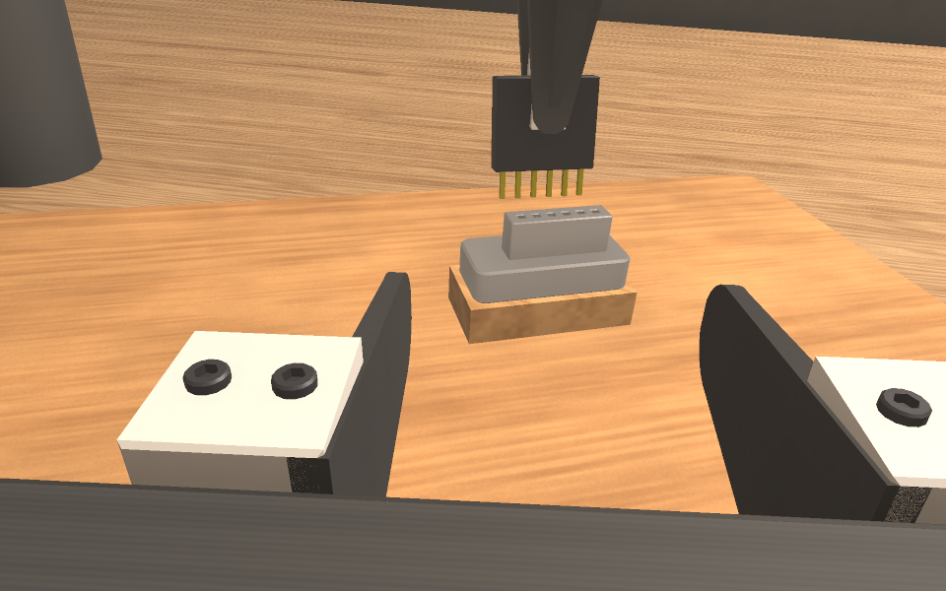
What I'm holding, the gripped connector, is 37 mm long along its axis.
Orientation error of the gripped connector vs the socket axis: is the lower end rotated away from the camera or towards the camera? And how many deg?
Towards, 9°

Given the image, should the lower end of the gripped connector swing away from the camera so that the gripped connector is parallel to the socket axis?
Yes
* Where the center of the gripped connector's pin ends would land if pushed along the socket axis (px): [539, 210]

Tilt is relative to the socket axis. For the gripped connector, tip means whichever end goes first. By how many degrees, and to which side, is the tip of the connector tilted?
4° to the right

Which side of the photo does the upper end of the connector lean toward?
The left.
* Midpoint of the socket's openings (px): [558, 213]

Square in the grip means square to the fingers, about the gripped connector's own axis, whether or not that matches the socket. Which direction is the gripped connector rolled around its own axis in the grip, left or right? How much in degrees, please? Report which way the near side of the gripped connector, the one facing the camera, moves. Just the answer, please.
Right, 4°
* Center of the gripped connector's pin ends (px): [540, 196]

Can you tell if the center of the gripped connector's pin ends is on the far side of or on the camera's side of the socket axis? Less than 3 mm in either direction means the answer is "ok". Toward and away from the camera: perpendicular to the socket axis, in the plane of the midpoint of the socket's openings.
ok
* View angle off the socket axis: 65°

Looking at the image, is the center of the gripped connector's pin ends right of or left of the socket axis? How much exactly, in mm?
Left, 6.3 mm
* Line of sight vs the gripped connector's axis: 76°
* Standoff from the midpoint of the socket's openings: 4.9 mm
